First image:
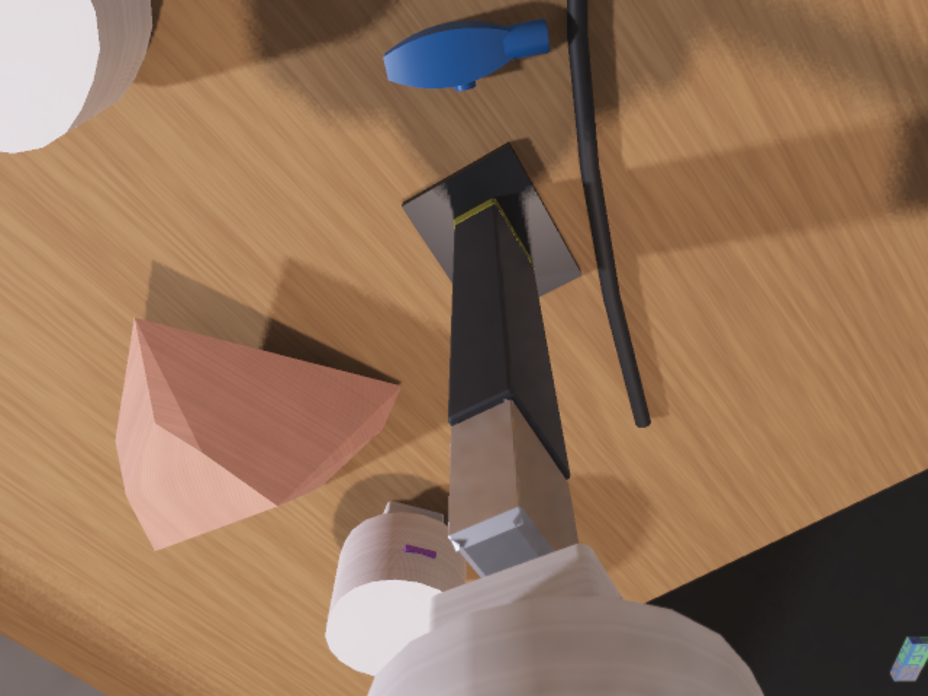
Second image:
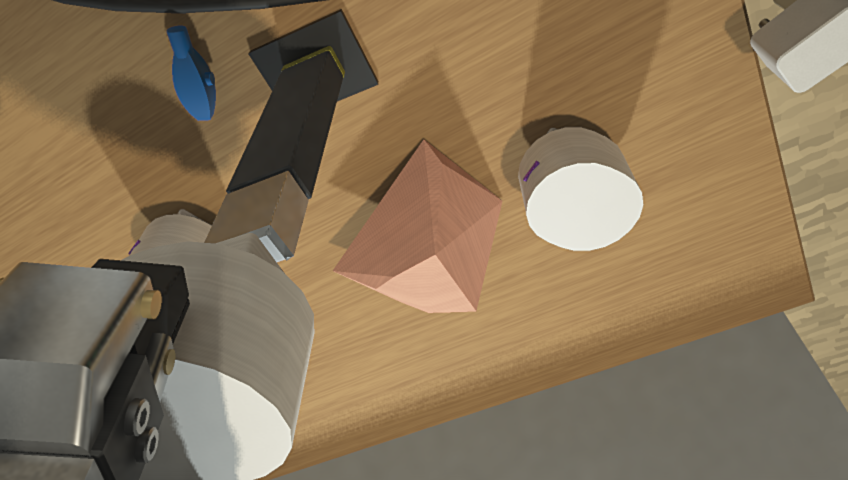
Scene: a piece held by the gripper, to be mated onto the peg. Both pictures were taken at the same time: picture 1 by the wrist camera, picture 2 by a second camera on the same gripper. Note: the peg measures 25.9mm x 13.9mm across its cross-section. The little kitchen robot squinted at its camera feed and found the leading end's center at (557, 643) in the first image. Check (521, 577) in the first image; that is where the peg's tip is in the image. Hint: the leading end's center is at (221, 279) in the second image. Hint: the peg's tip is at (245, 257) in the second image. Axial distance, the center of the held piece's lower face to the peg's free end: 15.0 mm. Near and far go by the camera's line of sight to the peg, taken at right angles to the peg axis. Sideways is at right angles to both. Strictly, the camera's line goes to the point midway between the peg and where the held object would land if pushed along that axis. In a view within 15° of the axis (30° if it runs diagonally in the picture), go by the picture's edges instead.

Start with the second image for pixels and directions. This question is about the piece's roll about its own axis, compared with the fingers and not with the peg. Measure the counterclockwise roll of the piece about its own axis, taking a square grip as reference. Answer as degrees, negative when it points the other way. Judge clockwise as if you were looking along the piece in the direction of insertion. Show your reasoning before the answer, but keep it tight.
Across its leading end, its midline runs from (195, 249) to (245, 307)
Square in the fingers, that would run from (217, 247) to (225, 309)
So it's rolled about 28° counterclockwise
Answer: +28
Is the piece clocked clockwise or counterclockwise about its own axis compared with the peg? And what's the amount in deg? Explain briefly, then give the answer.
Across its leading end, its midline runs from (195, 249) to (245, 307)
Matched to the peg, that would run from (194, 249) to (246, 307)
So it's rolled about 2° clockwise
Answer: Clockwise, 2 degrees
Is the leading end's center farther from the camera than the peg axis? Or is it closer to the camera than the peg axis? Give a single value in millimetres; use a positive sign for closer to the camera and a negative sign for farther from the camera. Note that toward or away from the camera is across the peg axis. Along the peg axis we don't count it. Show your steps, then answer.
The second image: leading end at (221, 279), peg at (245, 257)
The first image: leading end at (557, 643), peg at (521, 577)
Let g be the gap along the axis, d the offset away from the second image's camera, and s the offset to the right in the second image
s ≈ -4.2 mm
In the second image it looks 8.2 mm out along the axis: 0.7 g + 0.71 d + 0.01 s = 8.2
In the first image it looks 9.8 mm out along the axis: 0.76 g - 0.27 d + 0.59 s = 9.8
Solving: g = 15.0 mm, d = -3.2 mm
Answer: +3.2
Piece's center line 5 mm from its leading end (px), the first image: (561, 673)
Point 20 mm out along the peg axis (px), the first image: (529, 685)
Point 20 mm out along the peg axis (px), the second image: (228, 304)
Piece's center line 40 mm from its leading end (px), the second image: (174, 399)
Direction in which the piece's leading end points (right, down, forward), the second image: [0.01, -0.64, 0.76]
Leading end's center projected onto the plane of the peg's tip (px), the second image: (235, 245)
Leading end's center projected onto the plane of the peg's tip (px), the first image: (548, 565)
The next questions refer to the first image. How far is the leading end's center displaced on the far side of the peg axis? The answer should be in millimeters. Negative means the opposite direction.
-2.3
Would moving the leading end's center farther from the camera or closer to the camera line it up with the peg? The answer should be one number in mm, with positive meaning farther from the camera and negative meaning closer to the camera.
+2.3
